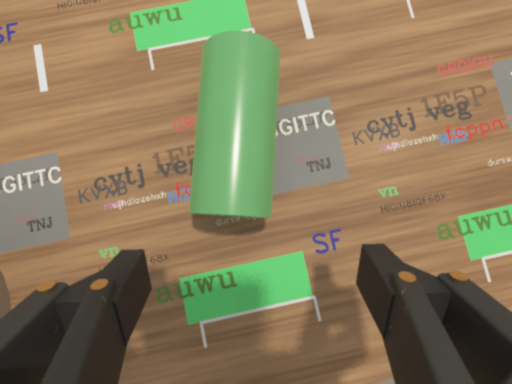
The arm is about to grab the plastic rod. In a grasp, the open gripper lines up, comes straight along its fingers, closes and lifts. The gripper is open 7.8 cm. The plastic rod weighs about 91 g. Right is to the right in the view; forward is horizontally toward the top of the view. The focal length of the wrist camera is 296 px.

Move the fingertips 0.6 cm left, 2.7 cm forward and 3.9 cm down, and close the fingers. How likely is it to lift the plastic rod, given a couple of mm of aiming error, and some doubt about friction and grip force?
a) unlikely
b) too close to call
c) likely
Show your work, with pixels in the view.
Open fingertips: [165, 203] and [317, 200]
Their height above the table: 1.2 cm
Way in: clear.
The fingers overlap it by 2.7 cm from their tips.
Width at the pads: 3.9 cm
Once gripped, the pads press on it head-on.
Weight: about 91 g
Center of mass: [236, 133]
The pads can hold that.
Answer: c
